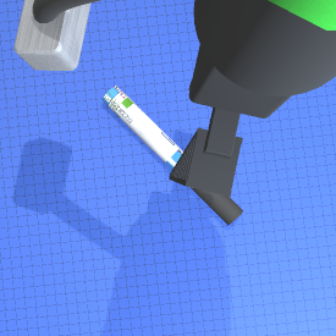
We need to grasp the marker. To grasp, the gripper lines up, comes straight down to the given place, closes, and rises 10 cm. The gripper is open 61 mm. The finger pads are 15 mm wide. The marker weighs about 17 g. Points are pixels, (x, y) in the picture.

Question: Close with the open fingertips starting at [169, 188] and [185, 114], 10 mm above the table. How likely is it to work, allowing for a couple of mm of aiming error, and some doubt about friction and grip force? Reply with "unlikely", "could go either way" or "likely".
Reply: could go either way
